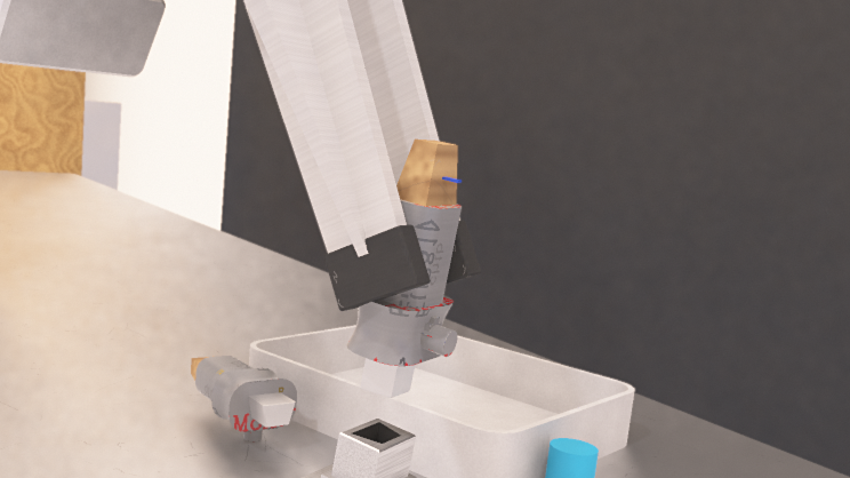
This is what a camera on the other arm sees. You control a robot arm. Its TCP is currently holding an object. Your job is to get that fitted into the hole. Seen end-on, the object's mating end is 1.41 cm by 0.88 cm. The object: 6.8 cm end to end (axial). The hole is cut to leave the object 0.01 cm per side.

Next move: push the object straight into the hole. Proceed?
Yes. It's lined up and straight, so slide it straight in.
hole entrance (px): (378, 433)
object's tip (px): (387, 389)
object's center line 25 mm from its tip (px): (404, 302)
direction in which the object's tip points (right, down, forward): [-0.17, 0.96, 0.23]
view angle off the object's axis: 70°
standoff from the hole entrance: 13.1 mm
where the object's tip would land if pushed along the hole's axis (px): (378, 433)
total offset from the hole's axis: 0.0 mm
